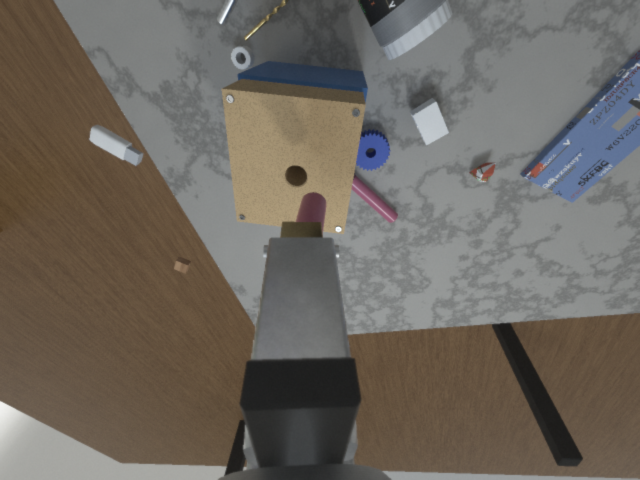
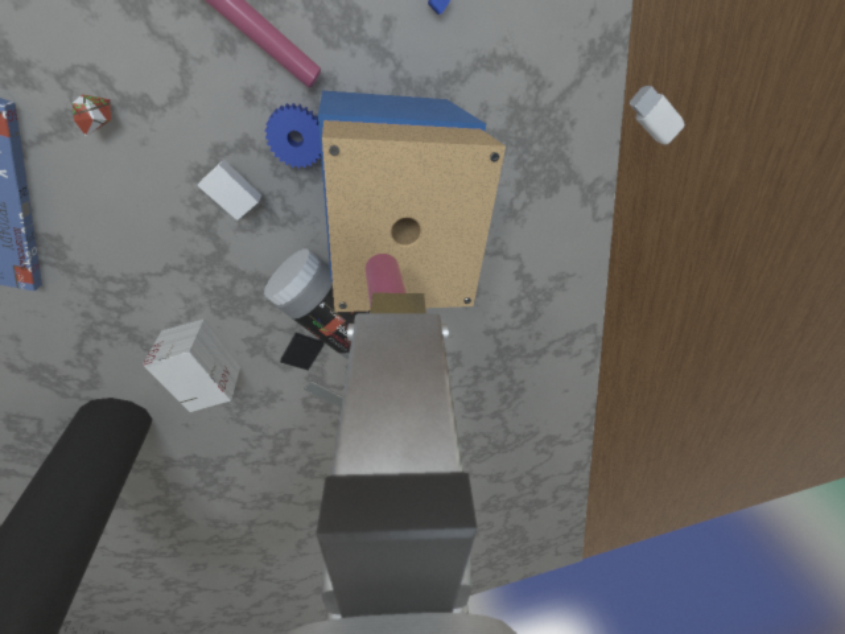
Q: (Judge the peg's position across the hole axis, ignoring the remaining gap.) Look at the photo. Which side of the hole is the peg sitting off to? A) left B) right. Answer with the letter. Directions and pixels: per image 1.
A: B

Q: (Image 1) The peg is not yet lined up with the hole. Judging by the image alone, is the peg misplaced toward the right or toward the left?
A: Toward the right

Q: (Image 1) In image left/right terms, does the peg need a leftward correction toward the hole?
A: Yes
